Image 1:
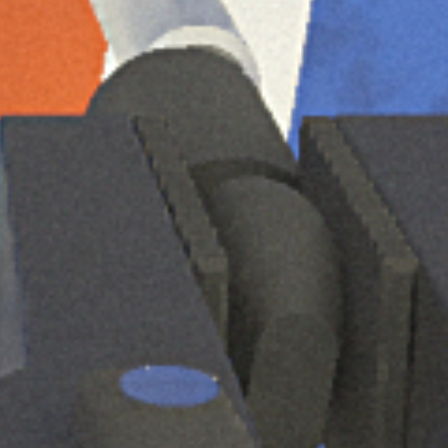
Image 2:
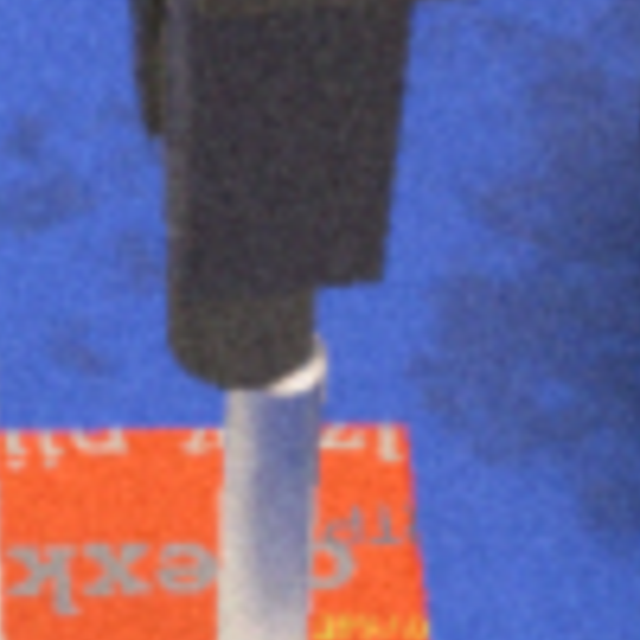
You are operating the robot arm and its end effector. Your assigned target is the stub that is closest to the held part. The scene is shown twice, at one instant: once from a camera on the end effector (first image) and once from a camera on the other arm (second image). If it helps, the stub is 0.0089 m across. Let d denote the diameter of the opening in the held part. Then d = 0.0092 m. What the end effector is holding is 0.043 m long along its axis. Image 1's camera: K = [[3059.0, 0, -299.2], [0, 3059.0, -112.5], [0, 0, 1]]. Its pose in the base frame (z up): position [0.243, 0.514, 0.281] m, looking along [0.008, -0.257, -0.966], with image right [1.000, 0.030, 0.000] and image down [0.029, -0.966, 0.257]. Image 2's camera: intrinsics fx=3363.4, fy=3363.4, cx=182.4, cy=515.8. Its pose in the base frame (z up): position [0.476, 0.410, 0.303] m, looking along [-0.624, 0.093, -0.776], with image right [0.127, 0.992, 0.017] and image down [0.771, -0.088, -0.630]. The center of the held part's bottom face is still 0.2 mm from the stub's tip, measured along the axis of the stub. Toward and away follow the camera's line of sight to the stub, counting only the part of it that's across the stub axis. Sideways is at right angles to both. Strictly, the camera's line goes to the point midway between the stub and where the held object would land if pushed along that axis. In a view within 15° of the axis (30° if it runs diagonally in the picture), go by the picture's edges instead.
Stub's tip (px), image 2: [278, 348]
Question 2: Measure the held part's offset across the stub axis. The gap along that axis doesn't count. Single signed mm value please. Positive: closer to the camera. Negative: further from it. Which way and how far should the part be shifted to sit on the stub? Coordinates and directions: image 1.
2
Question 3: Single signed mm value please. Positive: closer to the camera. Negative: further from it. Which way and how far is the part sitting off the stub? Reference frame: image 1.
-2
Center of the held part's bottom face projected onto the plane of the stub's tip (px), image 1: [174, 135]
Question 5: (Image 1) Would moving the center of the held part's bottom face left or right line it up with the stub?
Right
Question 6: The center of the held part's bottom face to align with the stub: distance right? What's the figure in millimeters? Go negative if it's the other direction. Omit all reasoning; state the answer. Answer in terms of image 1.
3
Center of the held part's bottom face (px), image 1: [174, 135]
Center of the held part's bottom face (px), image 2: [239, 337]
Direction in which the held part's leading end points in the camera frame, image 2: [-0.02, 0.63, 0.78]
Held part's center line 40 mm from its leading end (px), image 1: [280, 372]
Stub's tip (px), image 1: [199, 91]
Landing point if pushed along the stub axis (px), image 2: [239, 338]
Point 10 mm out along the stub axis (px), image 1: [223, 140]
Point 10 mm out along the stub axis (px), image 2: [282, 270]
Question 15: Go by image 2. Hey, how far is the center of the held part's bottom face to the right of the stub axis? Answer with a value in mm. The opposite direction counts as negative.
-3
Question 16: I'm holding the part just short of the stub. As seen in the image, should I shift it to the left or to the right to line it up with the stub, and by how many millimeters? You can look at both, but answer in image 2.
To the right, 3 mm
